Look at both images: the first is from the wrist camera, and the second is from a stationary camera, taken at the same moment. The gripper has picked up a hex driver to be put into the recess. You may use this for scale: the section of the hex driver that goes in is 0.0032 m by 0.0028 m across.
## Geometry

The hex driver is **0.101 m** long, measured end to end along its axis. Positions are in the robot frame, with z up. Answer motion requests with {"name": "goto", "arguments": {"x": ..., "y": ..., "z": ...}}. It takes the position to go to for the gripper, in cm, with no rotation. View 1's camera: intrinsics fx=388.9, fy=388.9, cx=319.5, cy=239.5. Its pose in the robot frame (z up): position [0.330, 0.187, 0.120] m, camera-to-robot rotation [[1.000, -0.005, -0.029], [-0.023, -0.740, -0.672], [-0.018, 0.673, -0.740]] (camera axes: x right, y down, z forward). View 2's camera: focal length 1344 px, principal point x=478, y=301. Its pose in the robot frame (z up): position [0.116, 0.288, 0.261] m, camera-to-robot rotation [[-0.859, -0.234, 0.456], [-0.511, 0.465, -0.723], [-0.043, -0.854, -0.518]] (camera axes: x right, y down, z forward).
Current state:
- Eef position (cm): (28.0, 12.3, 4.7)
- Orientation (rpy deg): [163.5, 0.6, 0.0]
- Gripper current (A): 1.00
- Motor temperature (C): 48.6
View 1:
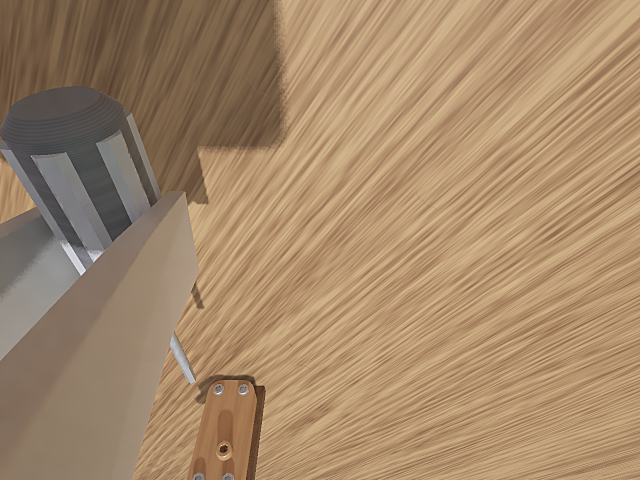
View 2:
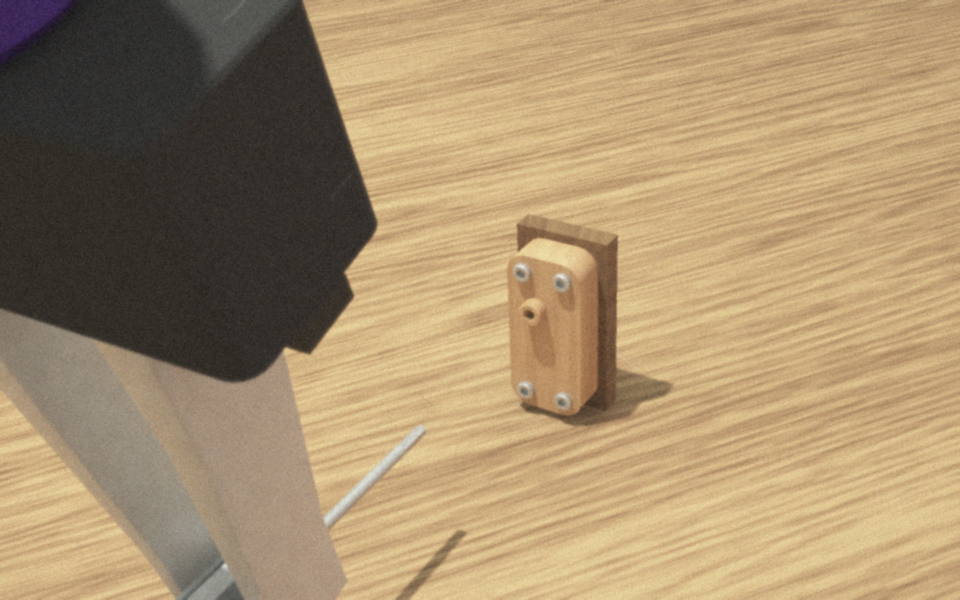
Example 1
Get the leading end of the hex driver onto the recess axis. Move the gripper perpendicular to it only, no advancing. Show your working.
Now at (28.0, 12.3, 4.7)
Move by (0.1, 0.0, 0.2)
x: 28.0 + 0.1 = 28.1
y: 12.3 + 0.0 = 12.3
z: 4.7 + 0.2 = 4.9
=> {"name": "goto", "arguments": {"x": 28.1, "y": 12.3, "z": 4.9}}
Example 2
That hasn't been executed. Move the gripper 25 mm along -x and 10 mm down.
{"name": "goto", "arguments": {"x": 25.5, "y": 12.3, "z": 3.7}}
